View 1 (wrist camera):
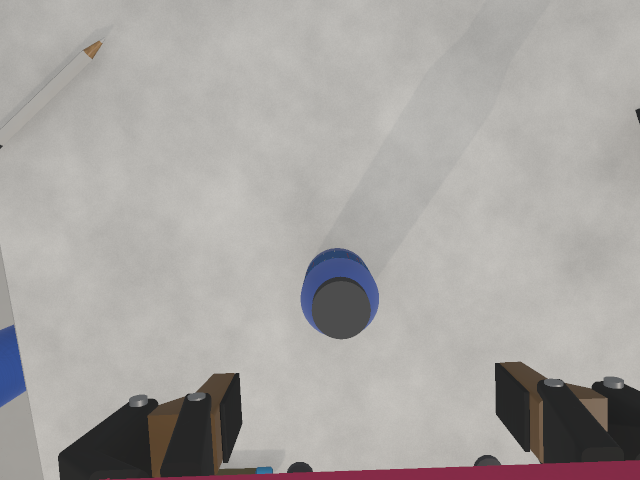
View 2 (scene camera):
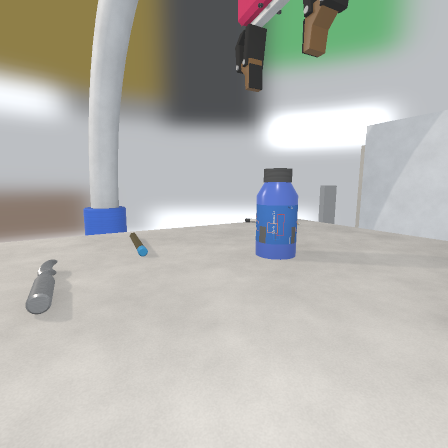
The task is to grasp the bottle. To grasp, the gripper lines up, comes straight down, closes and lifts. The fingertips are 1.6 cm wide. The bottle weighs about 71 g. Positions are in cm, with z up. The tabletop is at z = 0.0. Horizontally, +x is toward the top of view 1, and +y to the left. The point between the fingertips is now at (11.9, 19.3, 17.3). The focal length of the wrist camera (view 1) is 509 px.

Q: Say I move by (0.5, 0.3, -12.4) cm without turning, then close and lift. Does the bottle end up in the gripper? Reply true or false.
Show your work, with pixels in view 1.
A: Open fingertips: (273, 300) and (415, 294)
Their height above the table: 4.8 cm
Way in: clear.
The fingers overlap it by 3.9 cm from their tips.
Width at the pads: 4.0 cm
Once gripped, the pads press on it head-on.
Weight: about 71 g
Center of mass: (338, 291), 0.2 cm horizontally from the middle of where it's gripped
The pads can hold that.
Answer: true

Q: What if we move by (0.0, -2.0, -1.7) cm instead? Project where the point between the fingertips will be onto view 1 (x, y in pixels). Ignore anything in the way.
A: (421, 374)

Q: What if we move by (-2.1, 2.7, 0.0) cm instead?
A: (281, 457)
